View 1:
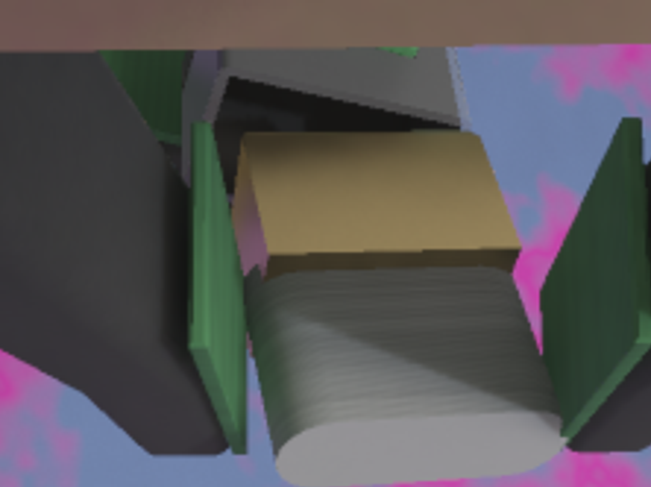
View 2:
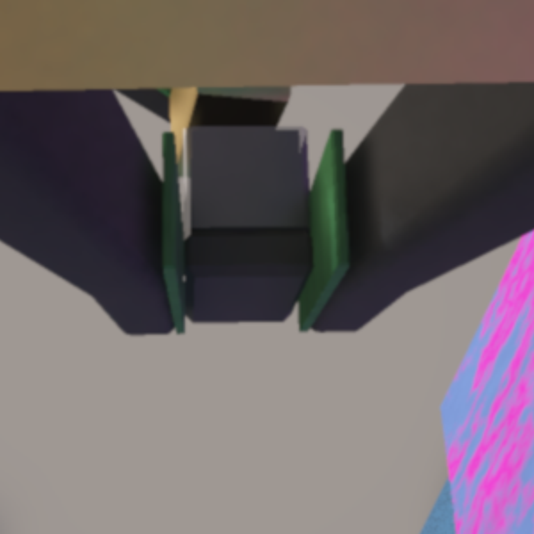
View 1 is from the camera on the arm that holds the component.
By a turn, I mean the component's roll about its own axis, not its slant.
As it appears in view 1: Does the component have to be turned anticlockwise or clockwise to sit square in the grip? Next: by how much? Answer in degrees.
anticlockwise, 10°
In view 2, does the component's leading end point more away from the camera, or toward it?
toward
